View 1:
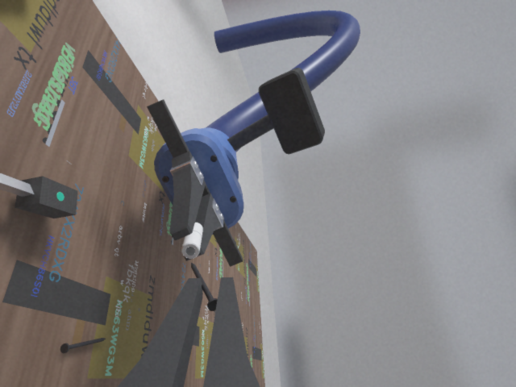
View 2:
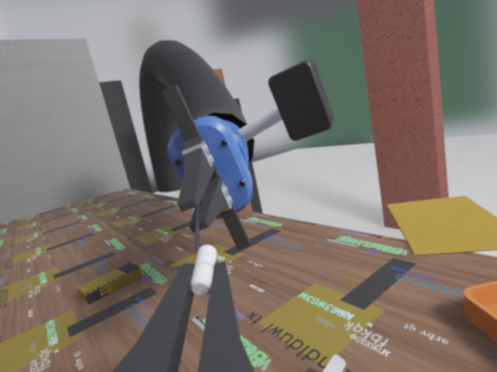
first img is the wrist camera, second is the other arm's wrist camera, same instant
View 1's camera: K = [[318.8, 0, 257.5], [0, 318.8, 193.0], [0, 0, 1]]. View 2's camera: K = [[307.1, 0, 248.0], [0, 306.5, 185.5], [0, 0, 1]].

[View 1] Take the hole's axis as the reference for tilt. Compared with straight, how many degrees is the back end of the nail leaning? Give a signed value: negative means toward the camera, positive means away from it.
-6.4°

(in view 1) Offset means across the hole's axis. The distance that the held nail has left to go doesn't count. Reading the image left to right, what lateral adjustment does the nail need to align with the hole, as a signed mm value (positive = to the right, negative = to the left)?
-1.5 mm

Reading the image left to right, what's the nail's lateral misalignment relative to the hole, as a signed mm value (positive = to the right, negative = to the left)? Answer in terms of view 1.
+1.5 mm

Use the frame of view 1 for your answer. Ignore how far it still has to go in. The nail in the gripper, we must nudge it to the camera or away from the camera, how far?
To the camera, 5.0 mm.

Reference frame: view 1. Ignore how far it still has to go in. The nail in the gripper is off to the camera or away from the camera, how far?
Away from the camera, 5.0 mm.

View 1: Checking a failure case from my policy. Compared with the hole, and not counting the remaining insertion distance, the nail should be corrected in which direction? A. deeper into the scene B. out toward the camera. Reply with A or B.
B

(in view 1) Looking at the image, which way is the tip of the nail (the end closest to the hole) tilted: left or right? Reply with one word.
left

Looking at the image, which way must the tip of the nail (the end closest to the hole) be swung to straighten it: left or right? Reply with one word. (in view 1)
right

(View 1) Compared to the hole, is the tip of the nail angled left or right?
Left.
